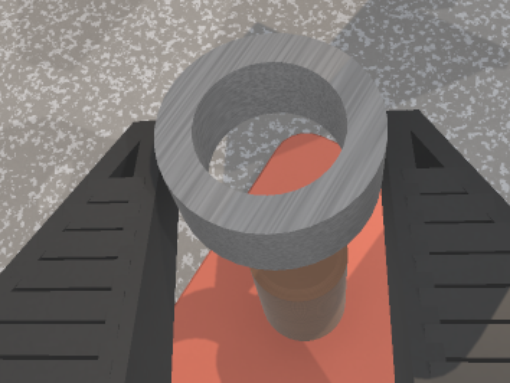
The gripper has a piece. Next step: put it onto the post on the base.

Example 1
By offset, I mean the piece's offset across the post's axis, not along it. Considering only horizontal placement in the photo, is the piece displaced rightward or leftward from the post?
It's displaced leftward.
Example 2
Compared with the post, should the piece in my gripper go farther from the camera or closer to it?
It should go closer to the camera.
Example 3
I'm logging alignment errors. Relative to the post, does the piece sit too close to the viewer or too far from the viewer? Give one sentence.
It sits too far from the viewer.
